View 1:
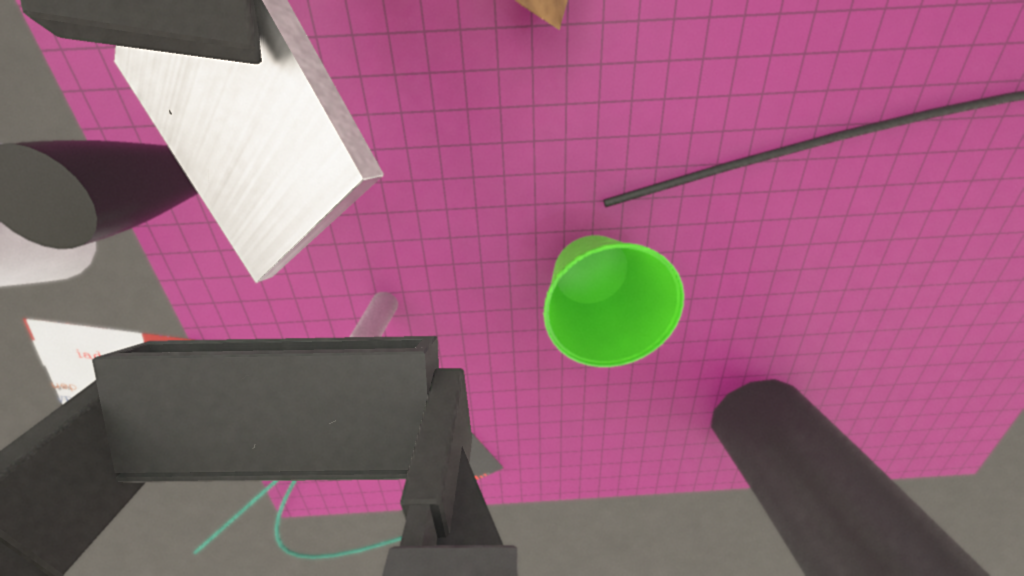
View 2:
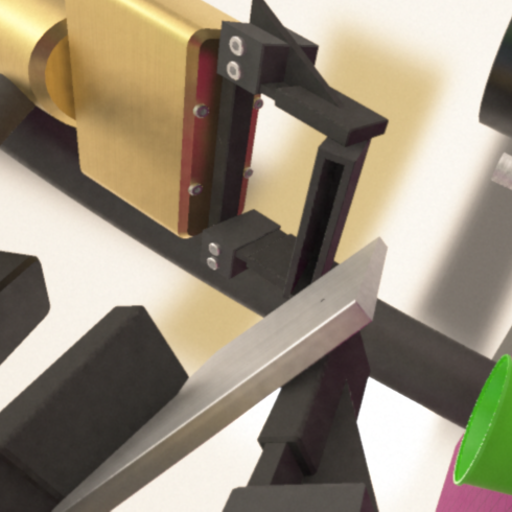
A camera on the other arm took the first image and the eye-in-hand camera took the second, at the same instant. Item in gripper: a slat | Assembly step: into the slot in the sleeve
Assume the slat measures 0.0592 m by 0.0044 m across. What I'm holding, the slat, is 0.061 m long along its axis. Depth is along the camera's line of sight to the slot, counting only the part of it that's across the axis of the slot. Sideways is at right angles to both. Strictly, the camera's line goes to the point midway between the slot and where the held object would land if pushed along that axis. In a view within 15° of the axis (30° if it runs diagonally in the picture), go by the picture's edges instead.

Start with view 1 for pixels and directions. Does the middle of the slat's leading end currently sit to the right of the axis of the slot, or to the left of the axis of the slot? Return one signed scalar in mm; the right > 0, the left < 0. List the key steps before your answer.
Leading end at x=306, y=240, slot at x=275, y=345
Gap along the axis ≈ 22.0 mm
Pushed straight in, it lands at x=317, y=337
Its miss has a component of 41.7 px to the right
Scale that way ≈ 5.29 px/mm
Offset = 41.7 / 5.29 = 7.9 mm
Answer: 7.9
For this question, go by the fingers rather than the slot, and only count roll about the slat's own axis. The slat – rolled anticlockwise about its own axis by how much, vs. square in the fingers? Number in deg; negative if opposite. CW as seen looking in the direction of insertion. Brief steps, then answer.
Across its leading end, its midline runs from x=297, y=243 to x=316, y=237
Square in the fingers, that would run from x=296, y=244 to x=316, y=235
So it's rolled about 33° anticlockwise
Answer: 33
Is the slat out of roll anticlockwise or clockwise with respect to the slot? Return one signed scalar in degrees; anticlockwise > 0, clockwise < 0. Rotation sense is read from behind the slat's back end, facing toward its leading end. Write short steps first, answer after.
Across its leading end, its midline runs from x=297, y=243 to x=316, y=237
Matched to the slot, that would run from x=300, y=240 to x=312, y=240
So it's rolled about 34° clockwise
Answer: -34
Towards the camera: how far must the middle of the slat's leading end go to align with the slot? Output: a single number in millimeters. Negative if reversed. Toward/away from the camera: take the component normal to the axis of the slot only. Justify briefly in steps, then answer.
View 1: leading end at x=306, y=240, slot at x=275, y=345
View 2: leading end at x=304, y=298, slot at x=314, y=237
Let g be the gap along the axis, d the offset away from view 1's camera, and s the offset to the right in view 1
s ≈ 7.9 mm
In view 1 it looks 21.5 mm out along the axis: 0.97 g + 0.25 d - 0.01 s = 21.5
In view 2 it looks 6.4 mm across the axis (right is positive): 0.72 d + 0.69 s = 6.4
Solving: g = 21.9 mm, d = 1.3 mm
Answer: 1.3
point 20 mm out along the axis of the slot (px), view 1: x=264, y=251
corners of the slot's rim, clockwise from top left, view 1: x=120, y=352, x=149, y=343, x=421, y=339, x=414, y=347
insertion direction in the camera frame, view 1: [0.02, 0.99, 0.15]
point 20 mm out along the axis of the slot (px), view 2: x=292, y=274
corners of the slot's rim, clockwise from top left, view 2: x=324, y=158, x=344, y=165, x=306, y=299, x=290, y=295
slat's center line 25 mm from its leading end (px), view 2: x=278, y=331
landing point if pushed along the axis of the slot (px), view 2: x=326, y=254
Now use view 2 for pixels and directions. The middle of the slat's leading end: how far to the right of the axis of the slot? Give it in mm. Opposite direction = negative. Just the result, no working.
6.3
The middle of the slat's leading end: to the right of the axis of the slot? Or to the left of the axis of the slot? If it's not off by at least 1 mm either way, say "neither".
right
